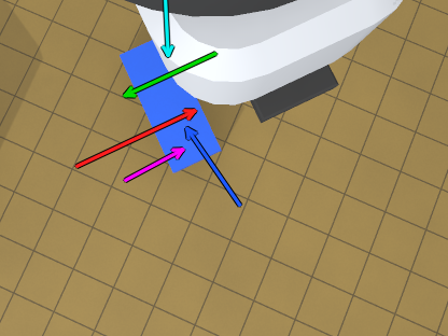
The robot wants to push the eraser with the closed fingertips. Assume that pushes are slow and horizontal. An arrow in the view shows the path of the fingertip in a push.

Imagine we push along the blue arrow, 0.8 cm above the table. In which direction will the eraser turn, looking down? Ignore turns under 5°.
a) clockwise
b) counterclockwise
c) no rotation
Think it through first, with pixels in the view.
The push goes from (239, 204) to (187, 128).
In the view, it goes mostly up.
The center of mass is at (170, 103).
The push's line passes through the center of mass.
Pushing up, through the center of mass, slides it with almost no turn.
Answer: c
